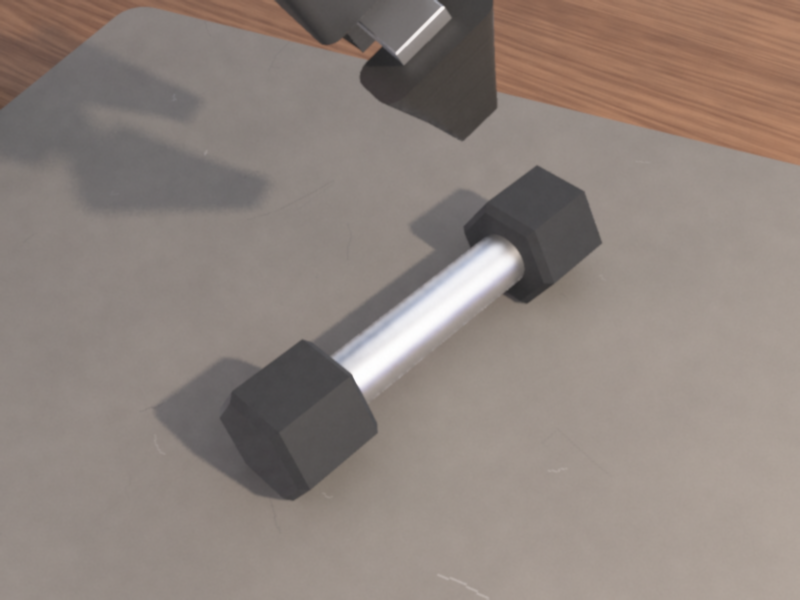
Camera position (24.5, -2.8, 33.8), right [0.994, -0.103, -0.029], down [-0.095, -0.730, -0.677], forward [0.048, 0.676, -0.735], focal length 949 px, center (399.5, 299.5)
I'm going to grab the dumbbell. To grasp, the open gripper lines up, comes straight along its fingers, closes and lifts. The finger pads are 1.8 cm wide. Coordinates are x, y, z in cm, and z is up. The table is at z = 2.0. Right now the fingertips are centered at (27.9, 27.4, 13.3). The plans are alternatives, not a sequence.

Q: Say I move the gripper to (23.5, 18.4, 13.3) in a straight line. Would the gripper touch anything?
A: No

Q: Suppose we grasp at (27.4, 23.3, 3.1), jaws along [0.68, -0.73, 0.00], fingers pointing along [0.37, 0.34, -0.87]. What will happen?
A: It's held firmly, and lifts cleanly.

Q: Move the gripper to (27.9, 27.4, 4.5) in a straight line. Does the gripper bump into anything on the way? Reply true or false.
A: true
